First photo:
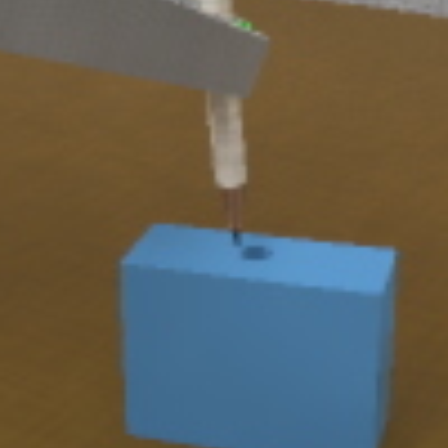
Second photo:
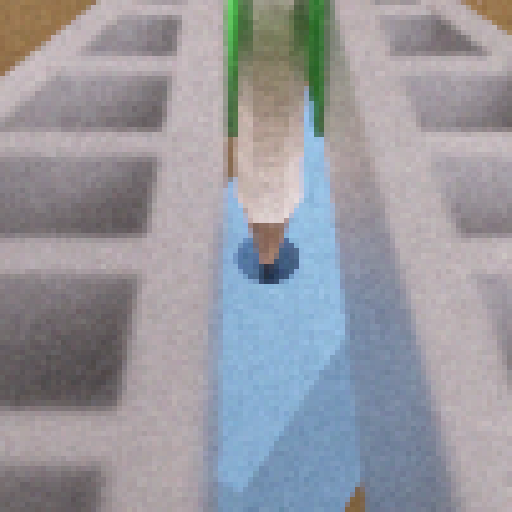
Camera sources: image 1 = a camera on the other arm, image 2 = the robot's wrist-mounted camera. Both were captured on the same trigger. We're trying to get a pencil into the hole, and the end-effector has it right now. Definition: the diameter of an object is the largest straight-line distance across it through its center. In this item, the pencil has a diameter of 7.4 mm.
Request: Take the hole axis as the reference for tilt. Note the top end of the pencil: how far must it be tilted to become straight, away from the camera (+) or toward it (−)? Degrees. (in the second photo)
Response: 6°
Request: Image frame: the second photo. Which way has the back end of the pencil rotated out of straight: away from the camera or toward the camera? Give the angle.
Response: Toward the camera, 6°
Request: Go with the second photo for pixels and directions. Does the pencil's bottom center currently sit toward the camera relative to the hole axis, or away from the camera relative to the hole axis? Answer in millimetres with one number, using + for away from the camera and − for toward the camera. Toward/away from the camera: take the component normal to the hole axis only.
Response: -4.3
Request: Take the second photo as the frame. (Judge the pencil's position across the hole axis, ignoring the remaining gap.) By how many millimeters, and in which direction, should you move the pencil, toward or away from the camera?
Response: 4.3 mm away from the camera
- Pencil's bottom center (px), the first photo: [237, 245]
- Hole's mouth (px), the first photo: [255, 253]
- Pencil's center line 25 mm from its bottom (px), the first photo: [227, 144]
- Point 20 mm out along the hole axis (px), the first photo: [256, 173]
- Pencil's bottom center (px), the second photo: [266, 273]
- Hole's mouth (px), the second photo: [268, 257]
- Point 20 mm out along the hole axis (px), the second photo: [270, 150]
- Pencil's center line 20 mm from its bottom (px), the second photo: [269, 178]
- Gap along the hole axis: 2.5 mm
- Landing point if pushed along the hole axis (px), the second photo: [266, 285]
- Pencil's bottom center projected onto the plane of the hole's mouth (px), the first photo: [237, 255]
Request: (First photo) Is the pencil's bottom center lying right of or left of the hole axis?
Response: Left
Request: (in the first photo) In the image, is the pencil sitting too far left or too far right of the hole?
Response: Left
